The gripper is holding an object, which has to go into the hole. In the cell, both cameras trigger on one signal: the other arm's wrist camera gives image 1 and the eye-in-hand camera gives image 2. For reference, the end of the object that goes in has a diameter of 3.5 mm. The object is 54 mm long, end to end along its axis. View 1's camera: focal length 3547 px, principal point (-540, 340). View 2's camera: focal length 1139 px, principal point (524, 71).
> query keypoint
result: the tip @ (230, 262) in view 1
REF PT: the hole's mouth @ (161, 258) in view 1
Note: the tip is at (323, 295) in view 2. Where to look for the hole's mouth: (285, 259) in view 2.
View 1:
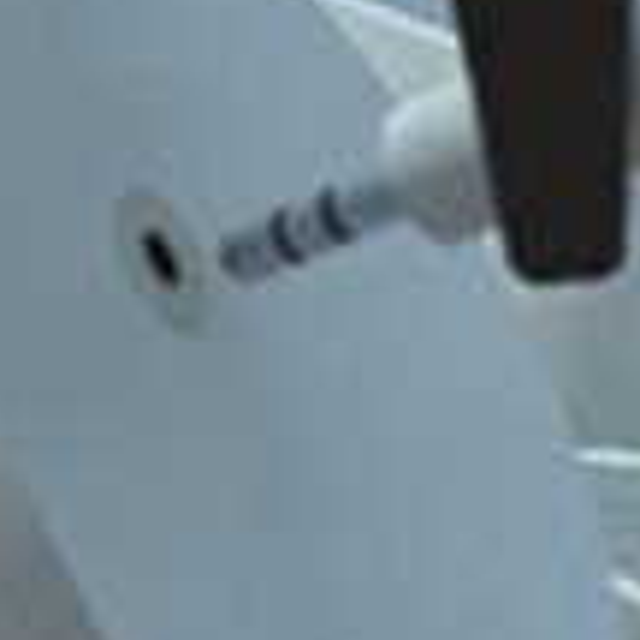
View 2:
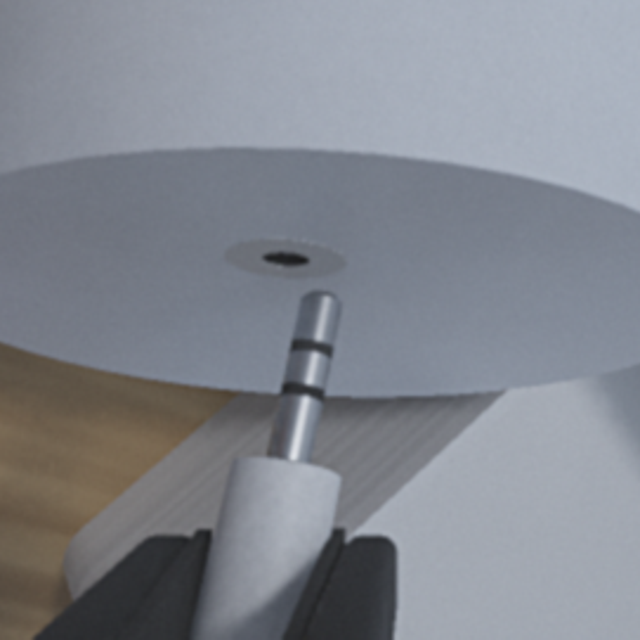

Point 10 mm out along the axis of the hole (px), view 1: (304, 186)
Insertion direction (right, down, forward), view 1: [-0.70, 0.39, 0.59]
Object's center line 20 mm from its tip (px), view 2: (268, 553)
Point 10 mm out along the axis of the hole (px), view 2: (273, 385)
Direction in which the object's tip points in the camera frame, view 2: [0.12, -0.86, 0.49]
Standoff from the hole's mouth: 2 mm
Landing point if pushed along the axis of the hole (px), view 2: (324, 275)
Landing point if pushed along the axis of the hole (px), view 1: (207, 273)

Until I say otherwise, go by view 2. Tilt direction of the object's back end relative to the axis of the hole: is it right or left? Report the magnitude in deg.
Left, 7°

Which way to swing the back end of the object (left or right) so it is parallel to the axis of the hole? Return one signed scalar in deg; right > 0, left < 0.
7

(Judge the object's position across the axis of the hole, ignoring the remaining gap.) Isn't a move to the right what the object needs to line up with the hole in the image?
No

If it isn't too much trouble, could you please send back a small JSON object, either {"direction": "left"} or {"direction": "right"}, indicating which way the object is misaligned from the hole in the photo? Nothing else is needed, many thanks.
{"direction": "right"}

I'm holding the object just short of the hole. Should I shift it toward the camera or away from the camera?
I should shift it toward the camera.

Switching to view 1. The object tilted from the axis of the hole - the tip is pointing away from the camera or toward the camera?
Away

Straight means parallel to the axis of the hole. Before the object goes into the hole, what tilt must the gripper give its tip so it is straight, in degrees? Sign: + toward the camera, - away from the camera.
+6°

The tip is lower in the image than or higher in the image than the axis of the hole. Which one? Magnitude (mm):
Lower, 2 mm

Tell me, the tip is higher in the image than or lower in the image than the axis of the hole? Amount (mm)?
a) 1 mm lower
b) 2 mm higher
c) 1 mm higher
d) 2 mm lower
d
